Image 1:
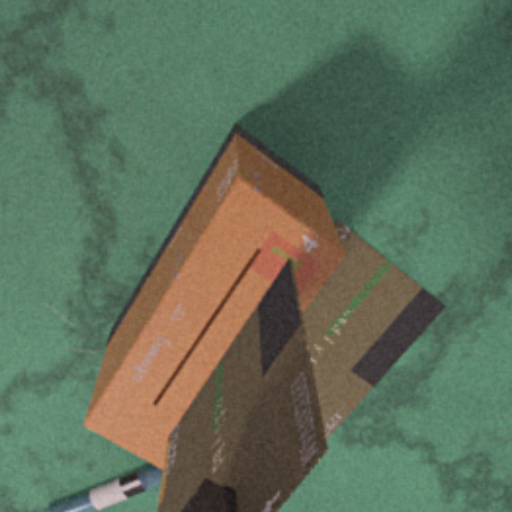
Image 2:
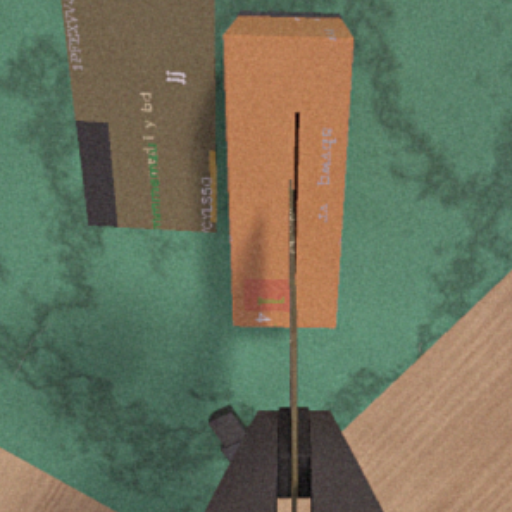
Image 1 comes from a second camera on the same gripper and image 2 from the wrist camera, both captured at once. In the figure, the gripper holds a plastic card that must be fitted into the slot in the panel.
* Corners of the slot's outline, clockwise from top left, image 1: [255, 250], [259, 253], [157, 403], [153, 401]
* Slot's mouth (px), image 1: [203, 331]

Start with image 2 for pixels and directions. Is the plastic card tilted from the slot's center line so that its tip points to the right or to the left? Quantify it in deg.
Left, 1°
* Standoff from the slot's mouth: 33 mm
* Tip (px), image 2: [290, 282]
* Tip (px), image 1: [225, 354]
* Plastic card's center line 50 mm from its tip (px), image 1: [222, 459]
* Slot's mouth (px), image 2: [295, 210]
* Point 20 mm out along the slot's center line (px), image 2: [295, 233]
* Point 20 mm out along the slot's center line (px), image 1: [202, 360]

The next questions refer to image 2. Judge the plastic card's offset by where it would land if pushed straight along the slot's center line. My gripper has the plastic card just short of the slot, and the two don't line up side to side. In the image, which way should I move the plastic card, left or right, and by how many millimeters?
Right, 1 mm

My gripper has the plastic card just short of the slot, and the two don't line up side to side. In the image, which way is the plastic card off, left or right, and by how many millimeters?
Left, 1 mm
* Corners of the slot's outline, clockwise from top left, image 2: [294, 115], [299, 115], [295, 292], [291, 292]
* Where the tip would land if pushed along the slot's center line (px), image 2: [291, 241]
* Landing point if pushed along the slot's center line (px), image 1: [225, 306]
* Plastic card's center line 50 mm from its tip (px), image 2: [292, 373]

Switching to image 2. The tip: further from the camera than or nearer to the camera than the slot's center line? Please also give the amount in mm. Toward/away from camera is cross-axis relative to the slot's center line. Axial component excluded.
Further, 9 mm

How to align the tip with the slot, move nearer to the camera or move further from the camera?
Nearer

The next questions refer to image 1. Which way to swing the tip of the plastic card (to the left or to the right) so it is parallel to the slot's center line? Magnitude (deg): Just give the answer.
Left, 1°
